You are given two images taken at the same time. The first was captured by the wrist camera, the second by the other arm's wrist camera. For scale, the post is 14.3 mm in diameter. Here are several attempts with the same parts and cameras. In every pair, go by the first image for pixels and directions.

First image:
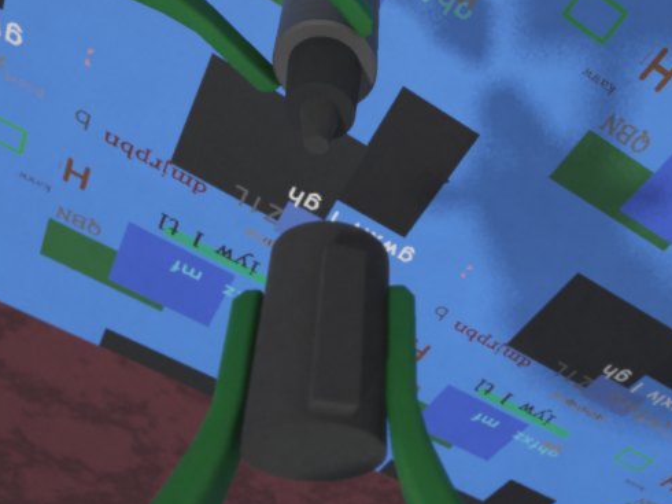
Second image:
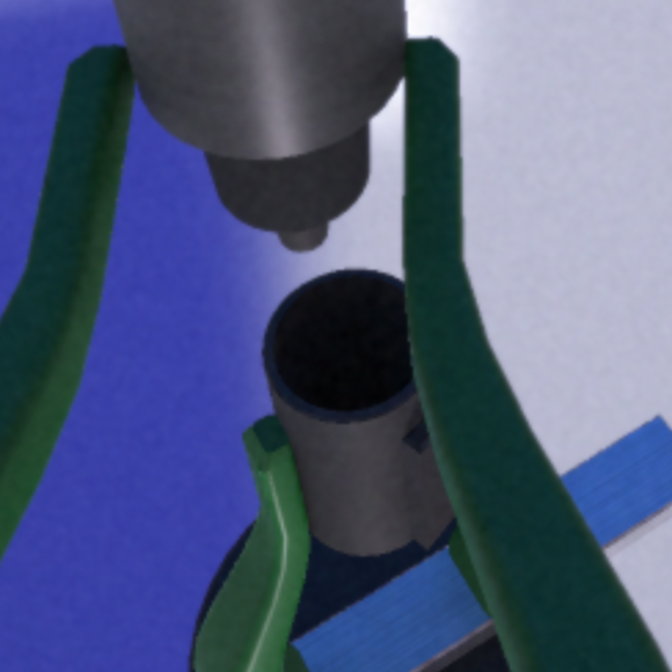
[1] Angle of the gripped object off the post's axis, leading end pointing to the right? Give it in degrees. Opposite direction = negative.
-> 0

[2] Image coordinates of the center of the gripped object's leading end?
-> (330, 259)

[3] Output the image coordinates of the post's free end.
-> (316, 144)

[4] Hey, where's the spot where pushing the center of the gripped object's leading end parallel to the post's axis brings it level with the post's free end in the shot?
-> (339, 154)

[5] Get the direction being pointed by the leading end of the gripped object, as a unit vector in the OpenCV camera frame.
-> [-0.05, -0.79, 0.61]

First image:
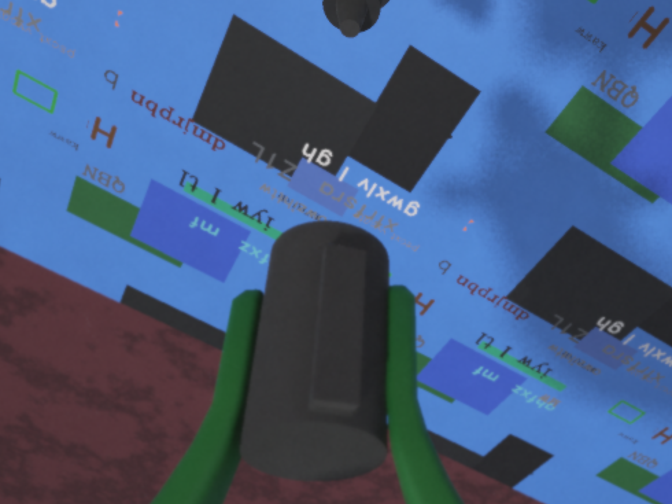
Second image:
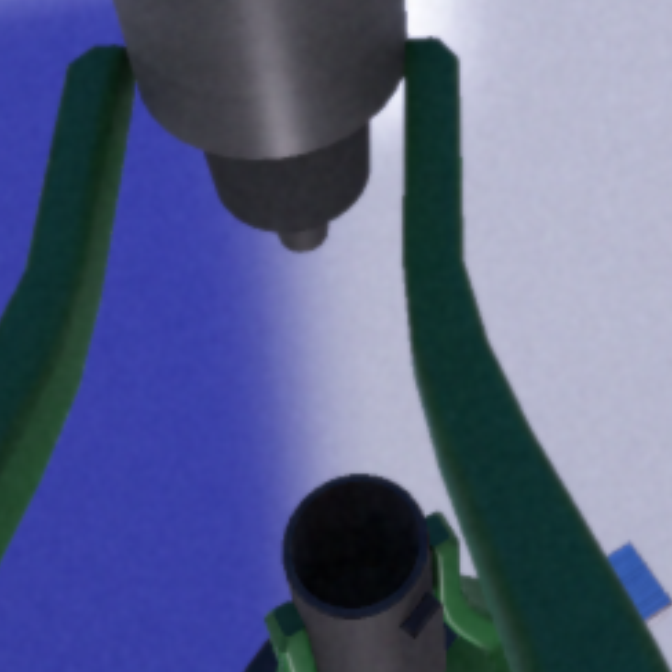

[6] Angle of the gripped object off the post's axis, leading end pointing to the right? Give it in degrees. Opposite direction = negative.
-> 0

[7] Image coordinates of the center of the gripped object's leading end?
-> (330, 259)

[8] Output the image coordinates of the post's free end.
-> (349, 28)

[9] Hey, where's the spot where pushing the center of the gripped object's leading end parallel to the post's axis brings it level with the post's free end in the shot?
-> (349, 28)

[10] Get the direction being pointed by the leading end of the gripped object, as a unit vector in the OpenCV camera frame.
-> [-0.05, -0.79, 0.61]

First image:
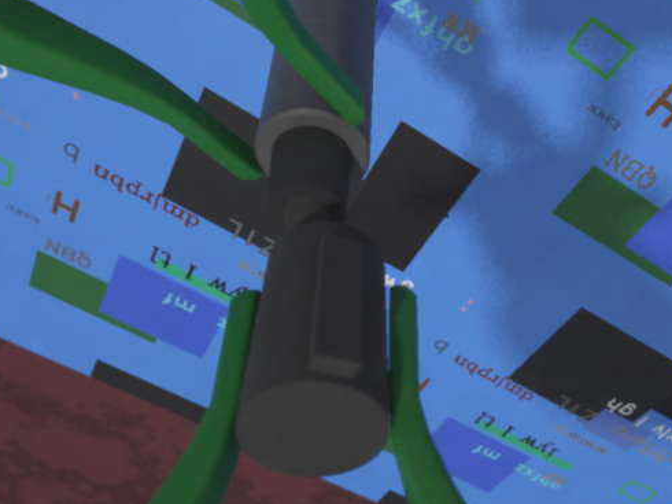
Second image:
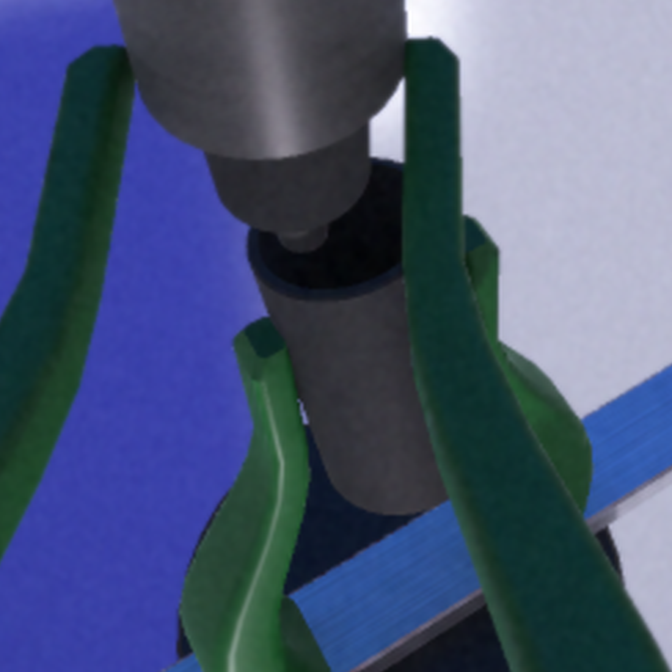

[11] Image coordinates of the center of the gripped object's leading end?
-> (327, 268)

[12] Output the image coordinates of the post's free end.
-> (301, 252)

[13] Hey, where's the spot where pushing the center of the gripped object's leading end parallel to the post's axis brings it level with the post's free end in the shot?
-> (328, 255)

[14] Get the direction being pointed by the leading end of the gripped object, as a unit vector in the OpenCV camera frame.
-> [-0.09, -0.64, 0.76]

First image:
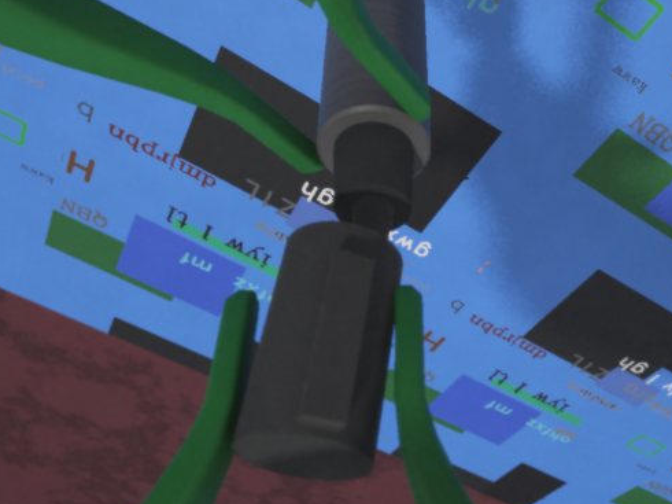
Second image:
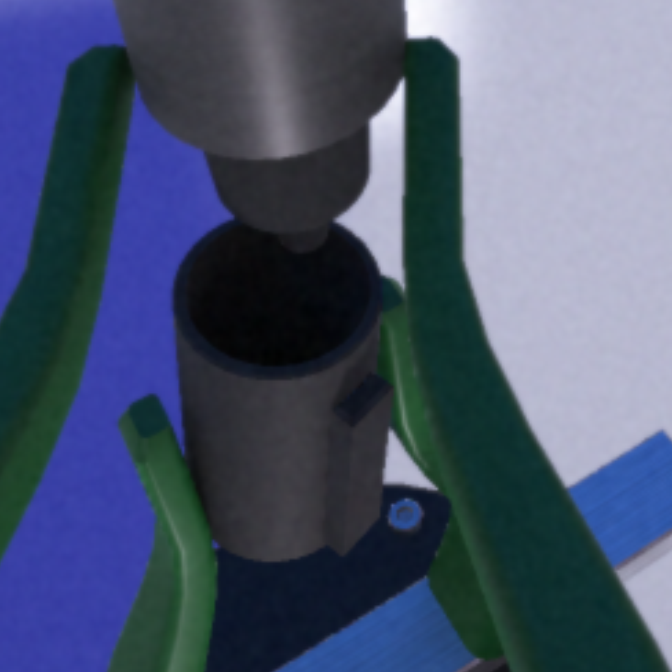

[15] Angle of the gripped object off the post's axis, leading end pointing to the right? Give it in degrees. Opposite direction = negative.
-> 7

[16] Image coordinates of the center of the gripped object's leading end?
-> (345, 256)

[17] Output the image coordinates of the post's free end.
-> (371, 253)

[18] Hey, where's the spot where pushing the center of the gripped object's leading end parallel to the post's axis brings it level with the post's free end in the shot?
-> (345, 244)

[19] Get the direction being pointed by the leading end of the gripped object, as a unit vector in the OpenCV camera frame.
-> [0.08, -0.84, 0.54]

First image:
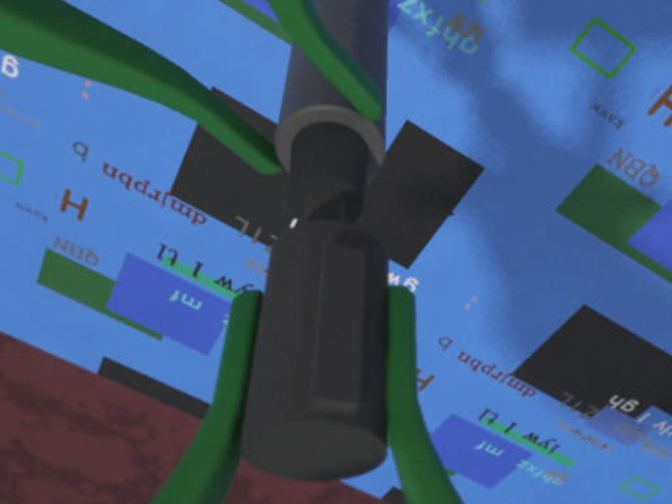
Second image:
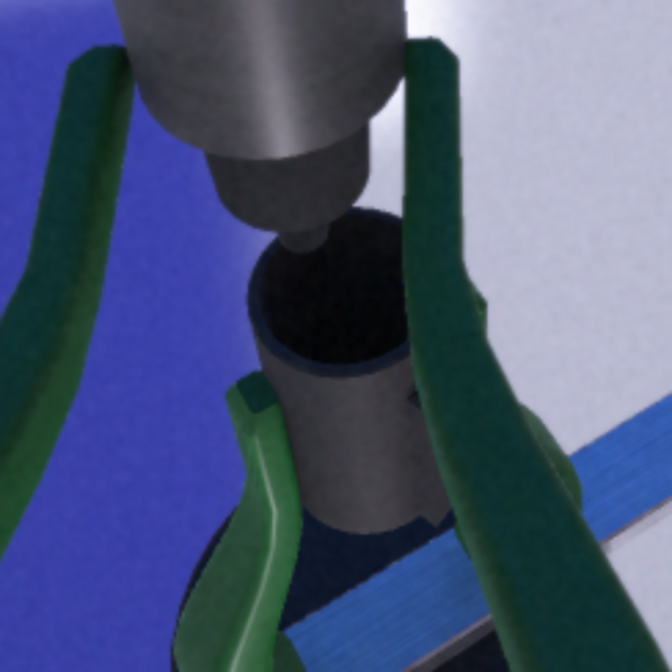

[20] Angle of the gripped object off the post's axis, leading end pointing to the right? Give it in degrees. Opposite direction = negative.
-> 0

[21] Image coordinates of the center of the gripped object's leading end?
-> (330, 259)

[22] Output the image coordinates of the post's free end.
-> (321, 242)

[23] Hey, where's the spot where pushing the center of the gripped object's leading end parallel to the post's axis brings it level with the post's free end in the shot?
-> (332, 229)

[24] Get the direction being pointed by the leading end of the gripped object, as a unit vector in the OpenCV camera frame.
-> [-0.05, -0.79, 0.61]
